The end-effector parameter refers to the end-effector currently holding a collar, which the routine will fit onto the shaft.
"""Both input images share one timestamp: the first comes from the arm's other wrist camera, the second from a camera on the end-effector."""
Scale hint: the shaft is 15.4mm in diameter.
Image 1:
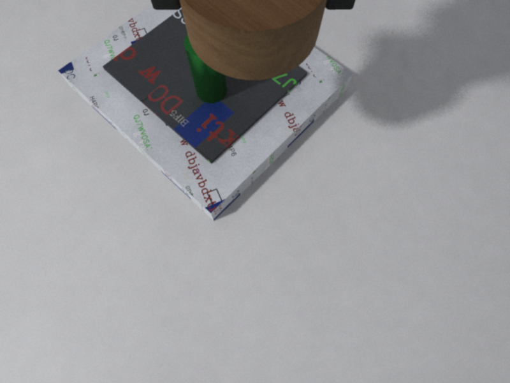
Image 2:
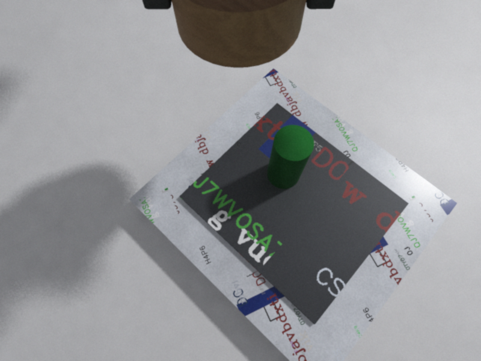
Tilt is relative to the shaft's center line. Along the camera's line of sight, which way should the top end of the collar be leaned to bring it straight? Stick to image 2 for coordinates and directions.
Toward the camera
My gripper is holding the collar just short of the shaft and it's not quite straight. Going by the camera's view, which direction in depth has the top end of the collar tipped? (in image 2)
Away from the camera
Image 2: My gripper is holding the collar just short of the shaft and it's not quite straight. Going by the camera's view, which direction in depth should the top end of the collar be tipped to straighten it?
Toward the camera
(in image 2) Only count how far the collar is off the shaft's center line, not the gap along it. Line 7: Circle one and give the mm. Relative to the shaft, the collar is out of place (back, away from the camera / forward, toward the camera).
Back, away from the camera, 22.4 mm
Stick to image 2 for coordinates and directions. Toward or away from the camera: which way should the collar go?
Toward the camera
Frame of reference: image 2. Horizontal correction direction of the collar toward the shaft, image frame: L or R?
R
